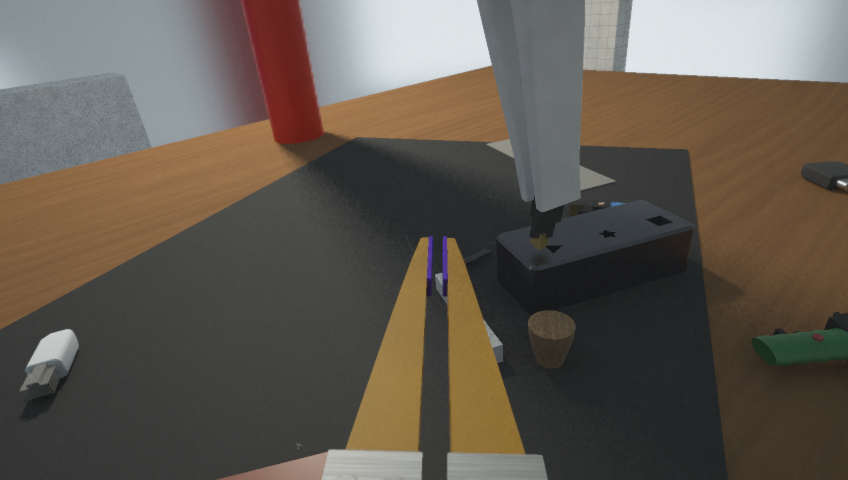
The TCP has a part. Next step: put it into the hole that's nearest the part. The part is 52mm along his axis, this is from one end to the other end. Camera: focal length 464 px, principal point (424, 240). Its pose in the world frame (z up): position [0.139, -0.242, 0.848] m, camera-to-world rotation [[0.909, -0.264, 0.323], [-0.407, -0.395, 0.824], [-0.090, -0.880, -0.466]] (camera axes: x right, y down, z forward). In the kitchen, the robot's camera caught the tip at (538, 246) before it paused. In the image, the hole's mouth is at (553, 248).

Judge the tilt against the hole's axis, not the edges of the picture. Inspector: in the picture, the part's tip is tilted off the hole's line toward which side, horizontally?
Left
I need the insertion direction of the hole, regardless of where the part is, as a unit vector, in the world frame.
[0.00, 0.00, -1.00]
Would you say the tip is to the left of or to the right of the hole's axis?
Left
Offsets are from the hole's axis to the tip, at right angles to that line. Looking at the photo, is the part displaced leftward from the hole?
Yes
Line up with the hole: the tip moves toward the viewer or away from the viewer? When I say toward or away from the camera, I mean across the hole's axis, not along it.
Away
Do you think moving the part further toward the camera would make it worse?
Yes
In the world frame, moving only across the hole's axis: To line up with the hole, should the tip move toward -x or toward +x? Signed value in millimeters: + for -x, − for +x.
-9.0
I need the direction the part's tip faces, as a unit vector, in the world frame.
[-0.16, 0.05, -0.99]
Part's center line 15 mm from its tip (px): (544, 220)
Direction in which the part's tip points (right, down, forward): [-0.08, 0.89, 0.45]
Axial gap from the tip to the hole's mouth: 3.6 mm
